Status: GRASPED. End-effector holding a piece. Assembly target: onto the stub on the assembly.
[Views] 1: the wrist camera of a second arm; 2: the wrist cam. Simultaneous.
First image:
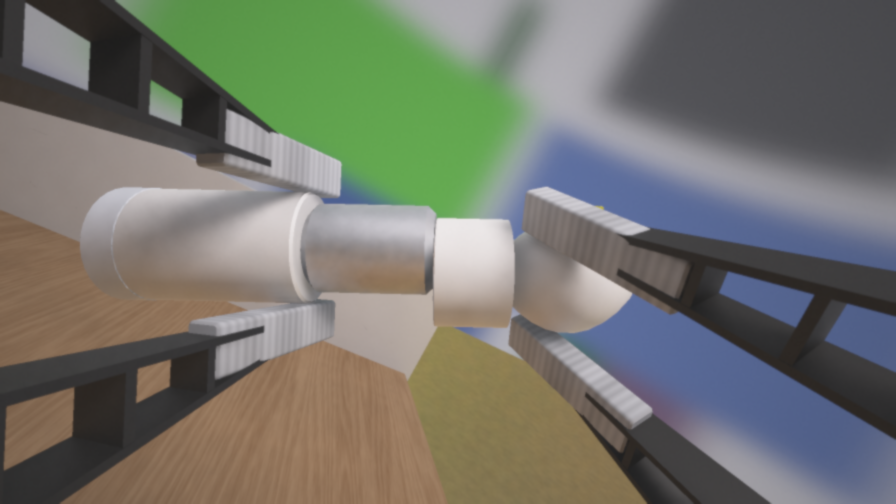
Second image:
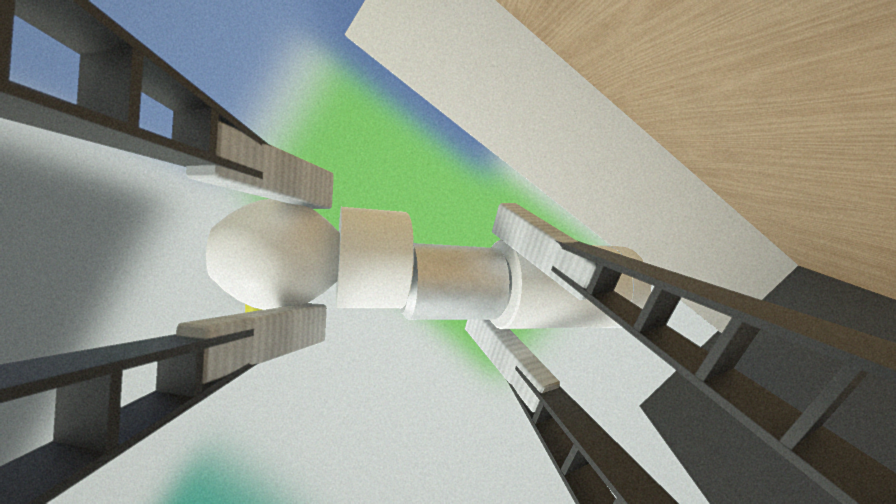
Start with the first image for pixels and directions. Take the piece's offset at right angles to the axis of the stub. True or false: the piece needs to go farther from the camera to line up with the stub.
False
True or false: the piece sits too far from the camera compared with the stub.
True
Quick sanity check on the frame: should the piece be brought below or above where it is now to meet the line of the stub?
Above
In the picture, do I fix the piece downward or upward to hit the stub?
Fix it upward in the picture.
